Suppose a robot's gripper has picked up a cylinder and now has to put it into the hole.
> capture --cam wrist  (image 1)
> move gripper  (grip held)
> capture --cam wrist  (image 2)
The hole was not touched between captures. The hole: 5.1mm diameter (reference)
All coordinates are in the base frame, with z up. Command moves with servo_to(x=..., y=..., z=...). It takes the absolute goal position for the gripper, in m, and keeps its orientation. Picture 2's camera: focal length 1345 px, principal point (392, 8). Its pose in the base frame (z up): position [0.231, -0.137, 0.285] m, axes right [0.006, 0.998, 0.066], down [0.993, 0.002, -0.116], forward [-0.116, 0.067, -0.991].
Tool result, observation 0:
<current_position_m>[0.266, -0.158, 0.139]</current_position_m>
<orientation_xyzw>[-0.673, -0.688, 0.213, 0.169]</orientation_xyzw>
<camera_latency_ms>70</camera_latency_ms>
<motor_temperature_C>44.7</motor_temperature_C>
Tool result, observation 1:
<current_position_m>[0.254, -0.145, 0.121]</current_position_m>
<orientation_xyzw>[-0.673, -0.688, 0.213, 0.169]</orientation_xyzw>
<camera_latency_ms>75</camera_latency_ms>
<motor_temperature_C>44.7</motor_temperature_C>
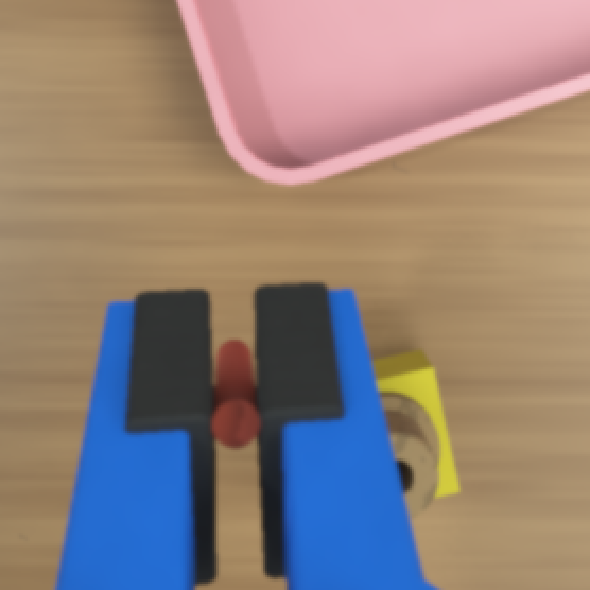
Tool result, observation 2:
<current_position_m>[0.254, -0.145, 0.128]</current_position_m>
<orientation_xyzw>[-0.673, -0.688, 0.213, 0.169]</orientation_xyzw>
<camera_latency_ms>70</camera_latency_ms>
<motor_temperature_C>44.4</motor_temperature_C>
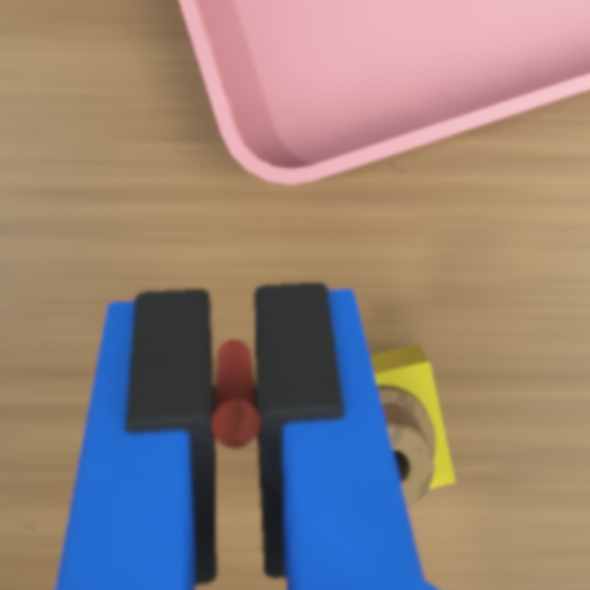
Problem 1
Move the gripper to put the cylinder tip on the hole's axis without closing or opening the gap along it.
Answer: servo_to(x=0.271, y=-0.122, z=0.128)
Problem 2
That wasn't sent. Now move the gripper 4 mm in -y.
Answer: servo_to(x=0.254, y=-0.149, z=0.128)
